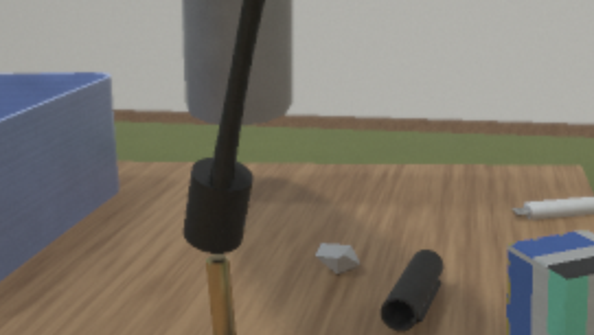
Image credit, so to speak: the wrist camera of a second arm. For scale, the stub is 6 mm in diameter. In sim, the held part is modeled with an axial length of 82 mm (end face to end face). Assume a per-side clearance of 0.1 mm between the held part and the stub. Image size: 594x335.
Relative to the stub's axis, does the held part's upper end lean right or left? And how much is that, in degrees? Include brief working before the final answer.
Leading end at [212, 236]
50 mm back along its center line: [243, 51]
If it were straight, that would be at [200, 33]
The difference has a component of 41.0 px right
At about 4.34 px/mm, that's 41.0 / 4.34 = 9.4 mm
Its upper end leans asin(9.4 / 50) = 11° that way, so its leading end points left
Final answer: 11° right
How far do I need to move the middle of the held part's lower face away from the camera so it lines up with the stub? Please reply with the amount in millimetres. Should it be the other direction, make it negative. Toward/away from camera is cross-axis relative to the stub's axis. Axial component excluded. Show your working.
Leading end at [212, 236], stub at [217, 256]
Gap along the axis ≈ 4.4 mm
Pushed straight on, it lands at [214, 253]
Its miss has a component of 4.1 px farther from the camera
Scale that way ≈ 1.34 px/mm
Offset = 4.1 / 1.34 = 3.1 mm
Final answer: -3.1
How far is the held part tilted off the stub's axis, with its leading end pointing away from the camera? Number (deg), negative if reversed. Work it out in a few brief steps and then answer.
If it were straight, the held part would be seen about 72° from end-on
It's seen about 55° from end-on
Its upper end leans 72 - 55 = 17° closer to the camera, so its leading end points farther from the camera
Final answer: 17
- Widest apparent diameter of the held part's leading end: 60 px
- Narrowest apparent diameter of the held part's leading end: 35 px
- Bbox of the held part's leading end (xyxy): [182, 219, 242, 254]
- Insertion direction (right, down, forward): [-0.01, 0.98, 0.20]
